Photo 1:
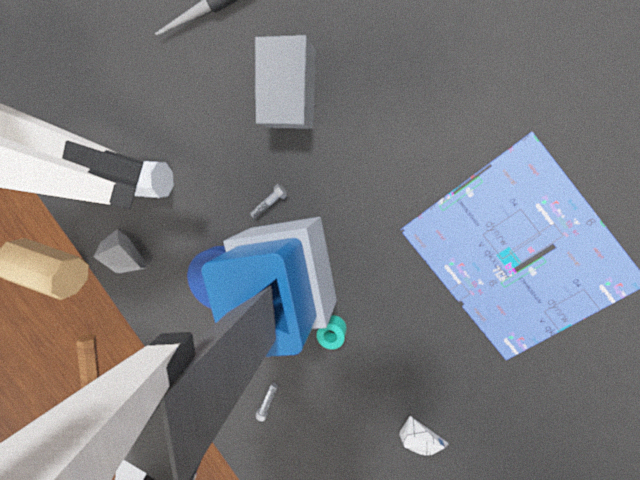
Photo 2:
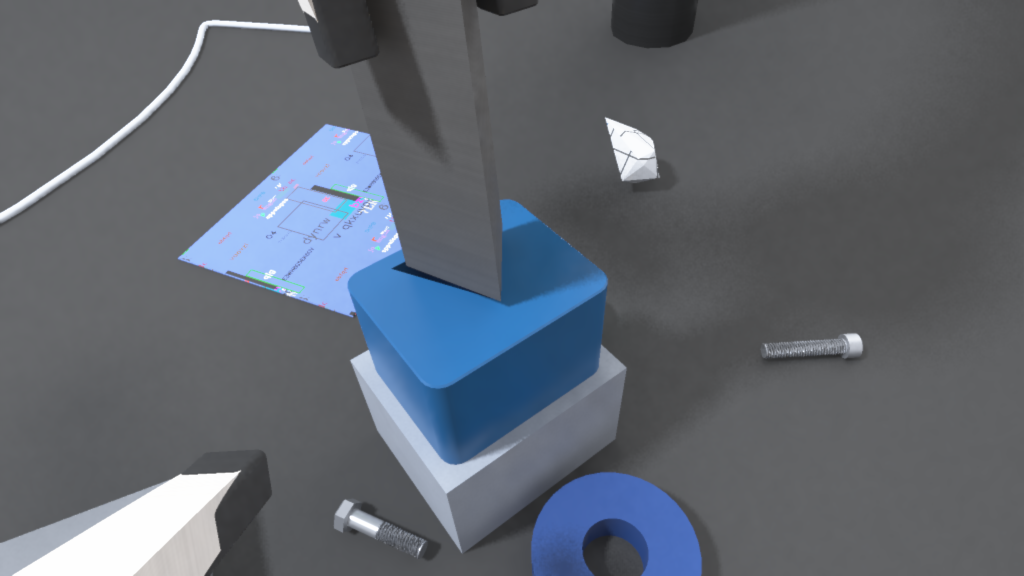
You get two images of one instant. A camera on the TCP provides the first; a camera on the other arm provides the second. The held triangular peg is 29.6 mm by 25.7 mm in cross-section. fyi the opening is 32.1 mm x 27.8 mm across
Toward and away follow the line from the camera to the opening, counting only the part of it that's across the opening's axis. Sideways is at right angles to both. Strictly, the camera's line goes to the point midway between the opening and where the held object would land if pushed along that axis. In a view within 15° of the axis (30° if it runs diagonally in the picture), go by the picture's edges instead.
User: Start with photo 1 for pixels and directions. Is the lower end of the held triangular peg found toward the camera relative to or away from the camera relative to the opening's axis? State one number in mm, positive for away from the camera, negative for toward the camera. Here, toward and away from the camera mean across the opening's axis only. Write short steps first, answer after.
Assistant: Photo 1: leading end at (258, 312), opening at (266, 308)
Photo 2: leading end at (470, 264), opening at (458, 261)
Let g be the gap along the axis, d the offset away from photo 1's camera, and s the offset to the right in photo 1
s ≈ -2.1 mm
In photo 1 it looks 4.2 mm out along the axis: 0.54 g + 0.84 d + 0.01 s = 4.2
In photo 2 it looks -1.2 mm out along the axis: 0.72 g - 0.26 d + 0.64 s = -1.2
Solving: g = 1.6 mm, d = 4.0 mm
Final answer: 4.0
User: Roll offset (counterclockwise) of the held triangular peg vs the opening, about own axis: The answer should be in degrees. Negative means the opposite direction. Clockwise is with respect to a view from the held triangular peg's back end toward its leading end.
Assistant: -7
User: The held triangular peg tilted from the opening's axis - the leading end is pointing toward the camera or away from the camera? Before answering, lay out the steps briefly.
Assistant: If it were straight, the held triangular peg would be seen about 34° from end-on
It's seen about 32° from end-on
Its back end leans 34 - 32 = 2° toward the camera, so its leading end points away from the camera
Final answer: Away
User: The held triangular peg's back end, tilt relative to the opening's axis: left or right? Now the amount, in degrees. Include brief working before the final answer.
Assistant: Leading end at (258, 312)
50 mm back along its center line: (210, 366)
If it were straight, that would be at (208, 370)
The difference has a component of 0.1 px right
At about 2.65 px/mm, that's 0.1 / 2.65 = 0.0 mm
Its back end leans asin(0.0 / 50) = 0° that way
Final answer: 0°
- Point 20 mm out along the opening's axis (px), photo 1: (251, 326)
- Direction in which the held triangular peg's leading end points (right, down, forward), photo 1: [0.18, -0.20, 0.96]
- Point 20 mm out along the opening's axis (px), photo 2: (450, 203)
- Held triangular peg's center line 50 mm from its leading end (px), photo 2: (440, 93)
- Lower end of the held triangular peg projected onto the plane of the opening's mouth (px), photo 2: (470, 268)
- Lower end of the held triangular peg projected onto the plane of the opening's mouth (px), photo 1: (259, 310)
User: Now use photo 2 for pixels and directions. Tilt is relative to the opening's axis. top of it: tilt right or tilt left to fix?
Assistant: right
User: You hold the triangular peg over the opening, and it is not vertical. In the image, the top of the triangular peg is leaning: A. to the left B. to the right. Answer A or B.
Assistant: A
